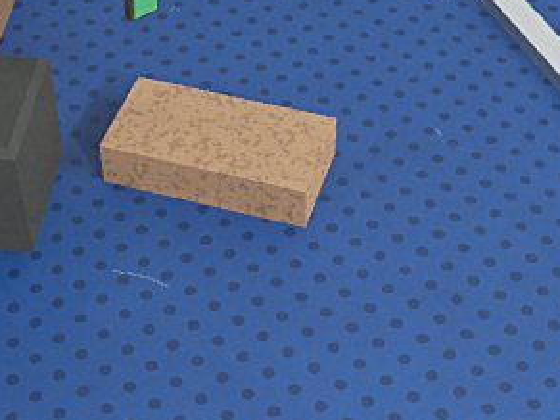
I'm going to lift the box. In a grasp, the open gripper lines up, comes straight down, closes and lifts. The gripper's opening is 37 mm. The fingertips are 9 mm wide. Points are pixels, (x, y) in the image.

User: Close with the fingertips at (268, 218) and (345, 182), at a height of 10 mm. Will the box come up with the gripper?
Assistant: No.
